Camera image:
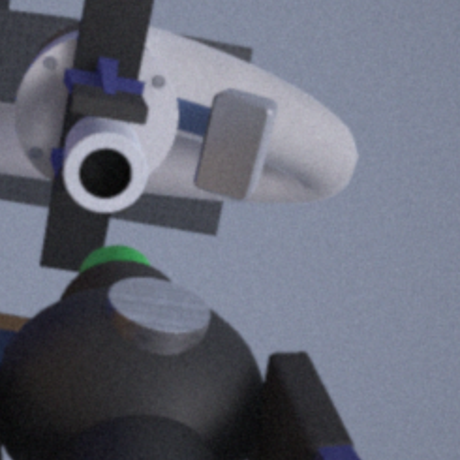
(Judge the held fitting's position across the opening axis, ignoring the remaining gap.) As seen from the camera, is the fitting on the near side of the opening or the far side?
far
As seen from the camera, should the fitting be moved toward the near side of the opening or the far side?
near
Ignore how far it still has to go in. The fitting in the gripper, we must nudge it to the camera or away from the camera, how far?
To the camera, 1.6 mm.
